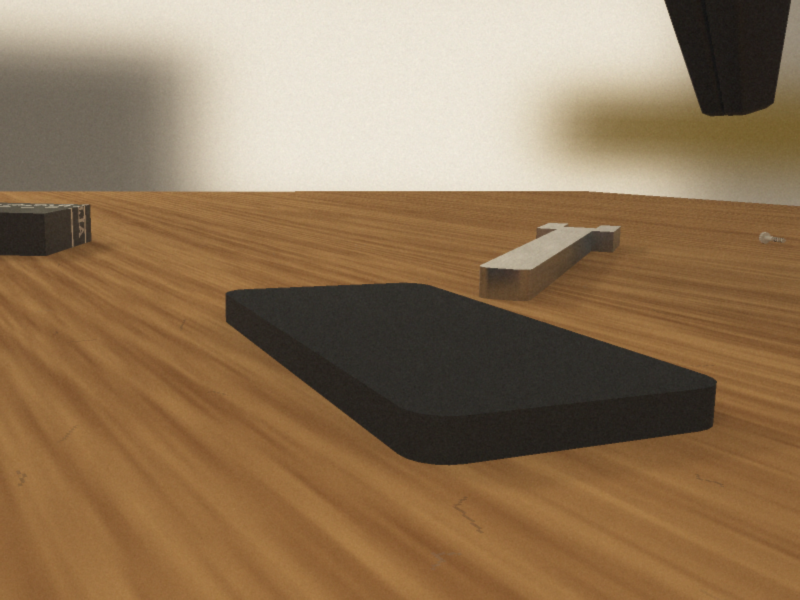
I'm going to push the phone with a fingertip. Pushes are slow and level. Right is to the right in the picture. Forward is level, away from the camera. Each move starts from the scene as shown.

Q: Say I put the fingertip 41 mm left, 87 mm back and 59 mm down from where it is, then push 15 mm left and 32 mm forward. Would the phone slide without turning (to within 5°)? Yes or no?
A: Yes

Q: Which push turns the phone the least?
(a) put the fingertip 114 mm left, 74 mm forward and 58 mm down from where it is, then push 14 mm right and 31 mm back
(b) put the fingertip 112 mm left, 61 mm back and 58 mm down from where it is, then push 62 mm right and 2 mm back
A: (a)

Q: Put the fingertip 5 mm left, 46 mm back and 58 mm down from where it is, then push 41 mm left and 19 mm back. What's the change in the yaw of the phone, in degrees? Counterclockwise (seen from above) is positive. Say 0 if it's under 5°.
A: -20

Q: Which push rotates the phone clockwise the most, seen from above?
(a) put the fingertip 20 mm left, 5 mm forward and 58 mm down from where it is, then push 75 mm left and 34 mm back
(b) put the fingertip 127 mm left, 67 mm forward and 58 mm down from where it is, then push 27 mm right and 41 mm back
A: (a)
